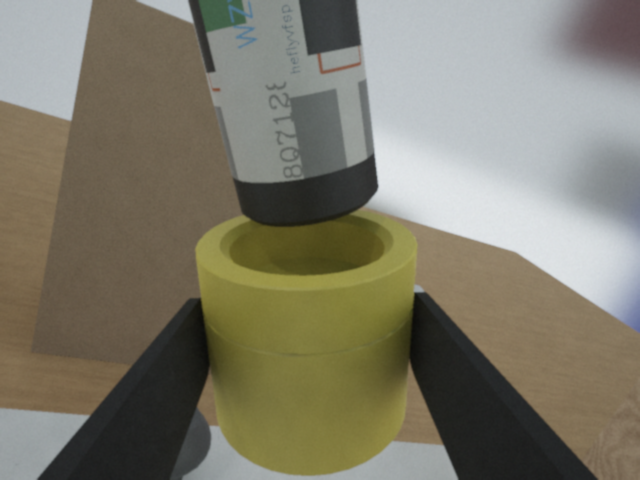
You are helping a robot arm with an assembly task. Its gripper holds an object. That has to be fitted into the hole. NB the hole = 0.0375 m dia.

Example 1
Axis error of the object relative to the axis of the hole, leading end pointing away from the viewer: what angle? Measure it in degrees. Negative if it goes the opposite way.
2
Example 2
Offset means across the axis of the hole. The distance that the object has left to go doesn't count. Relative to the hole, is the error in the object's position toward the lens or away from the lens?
Away from the lens
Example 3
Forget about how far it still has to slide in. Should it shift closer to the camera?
Yes
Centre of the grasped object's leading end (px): (310, 202)
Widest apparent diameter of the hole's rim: 157 px
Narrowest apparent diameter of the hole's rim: 57 px
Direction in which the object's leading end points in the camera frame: [0.16, 0.90, 0.40]
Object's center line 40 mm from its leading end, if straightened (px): (306, 33)
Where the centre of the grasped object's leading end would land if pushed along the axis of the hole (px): (311, 222)
